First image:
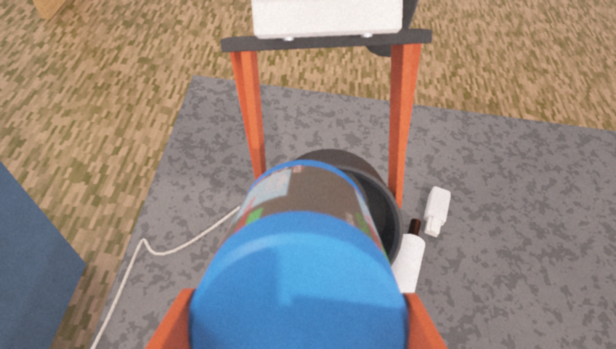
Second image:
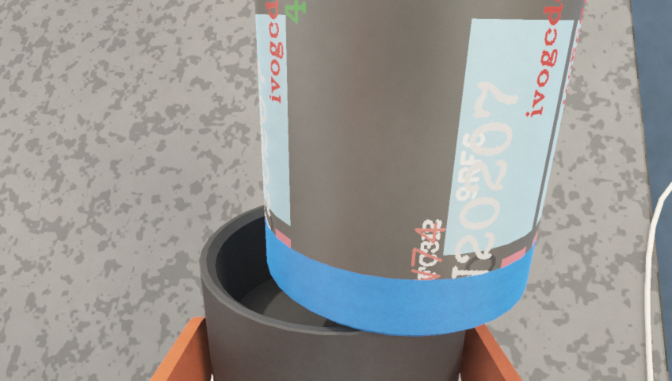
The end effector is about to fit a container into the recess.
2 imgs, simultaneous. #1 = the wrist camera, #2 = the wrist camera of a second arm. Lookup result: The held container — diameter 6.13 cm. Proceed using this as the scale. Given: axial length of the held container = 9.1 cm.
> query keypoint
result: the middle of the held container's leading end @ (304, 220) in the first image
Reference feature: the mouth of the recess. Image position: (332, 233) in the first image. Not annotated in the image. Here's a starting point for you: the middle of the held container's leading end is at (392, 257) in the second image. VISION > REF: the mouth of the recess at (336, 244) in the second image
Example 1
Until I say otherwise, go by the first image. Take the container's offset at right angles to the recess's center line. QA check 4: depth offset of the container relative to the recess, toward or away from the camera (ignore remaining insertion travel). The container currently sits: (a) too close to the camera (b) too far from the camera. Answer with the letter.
a
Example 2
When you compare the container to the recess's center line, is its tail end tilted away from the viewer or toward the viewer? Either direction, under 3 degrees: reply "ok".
ok
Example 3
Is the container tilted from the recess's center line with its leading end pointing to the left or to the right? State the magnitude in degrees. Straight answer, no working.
0 degrees
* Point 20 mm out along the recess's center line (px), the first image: (335, 251)
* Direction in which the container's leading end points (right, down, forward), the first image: [0.01, -0.24, 0.97]
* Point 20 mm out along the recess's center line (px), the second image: (337, 173)
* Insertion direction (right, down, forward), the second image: [-0.01, 0.93, 0.36]
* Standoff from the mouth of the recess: 1.0 mm
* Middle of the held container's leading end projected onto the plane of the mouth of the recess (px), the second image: (392, 260)
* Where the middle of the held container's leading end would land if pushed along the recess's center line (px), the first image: (304, 219)
